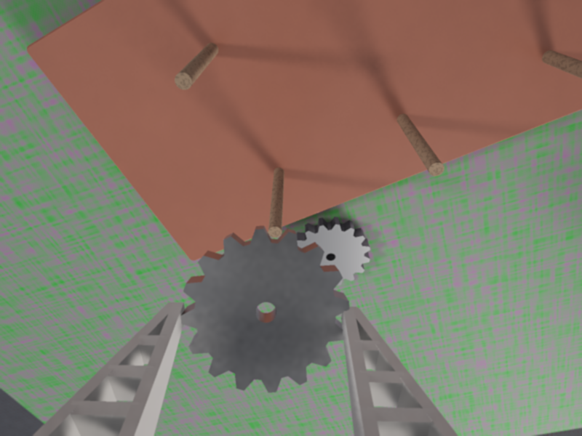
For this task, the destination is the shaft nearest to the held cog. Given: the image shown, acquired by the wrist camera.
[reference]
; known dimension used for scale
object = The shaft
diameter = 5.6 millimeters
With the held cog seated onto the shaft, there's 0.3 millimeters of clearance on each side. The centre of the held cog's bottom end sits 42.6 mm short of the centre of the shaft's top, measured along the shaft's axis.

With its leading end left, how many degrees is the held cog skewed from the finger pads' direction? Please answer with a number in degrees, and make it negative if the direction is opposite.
3
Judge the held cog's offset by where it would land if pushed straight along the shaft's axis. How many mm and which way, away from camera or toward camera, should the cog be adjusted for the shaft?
2.2 mm away from the camera.
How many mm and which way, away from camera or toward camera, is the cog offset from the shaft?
2.2 mm toward the camera.
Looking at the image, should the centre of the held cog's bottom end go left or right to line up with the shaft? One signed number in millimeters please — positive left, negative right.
-1.2
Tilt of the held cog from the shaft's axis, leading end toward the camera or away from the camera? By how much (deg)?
Away, 28 degrees
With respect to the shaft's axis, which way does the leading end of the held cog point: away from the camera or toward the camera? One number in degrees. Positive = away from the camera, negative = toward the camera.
28
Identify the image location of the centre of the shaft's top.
(274, 232)
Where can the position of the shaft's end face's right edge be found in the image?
(281, 232)
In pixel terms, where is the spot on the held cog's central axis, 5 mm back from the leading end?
(266, 308)
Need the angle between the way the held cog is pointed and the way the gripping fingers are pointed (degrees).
28 degrees
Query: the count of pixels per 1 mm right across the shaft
2.4
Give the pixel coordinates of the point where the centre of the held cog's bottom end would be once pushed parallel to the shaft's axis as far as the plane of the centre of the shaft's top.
(272, 227)
